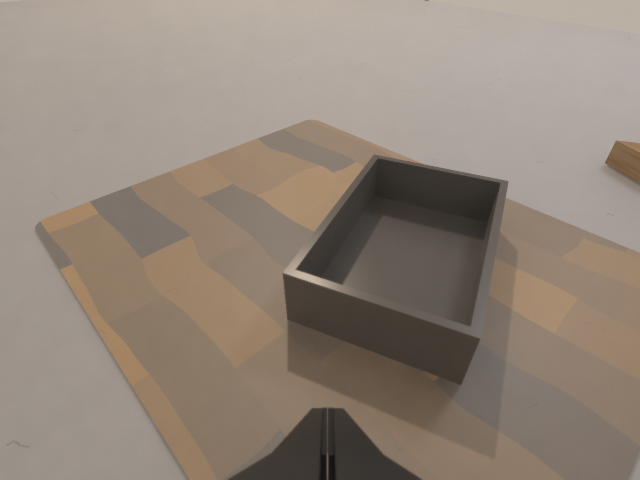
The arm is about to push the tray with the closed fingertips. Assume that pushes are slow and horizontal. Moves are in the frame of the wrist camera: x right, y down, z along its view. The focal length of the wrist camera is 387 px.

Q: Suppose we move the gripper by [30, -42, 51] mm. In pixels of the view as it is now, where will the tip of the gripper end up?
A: [391, 275]

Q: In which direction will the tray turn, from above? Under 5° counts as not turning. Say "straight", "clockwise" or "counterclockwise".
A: straight

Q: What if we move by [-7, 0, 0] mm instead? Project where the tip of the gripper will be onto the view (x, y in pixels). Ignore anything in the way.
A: [307, 419]

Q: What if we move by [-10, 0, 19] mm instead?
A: [300, 395]

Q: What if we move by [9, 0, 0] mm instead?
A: [353, 419]
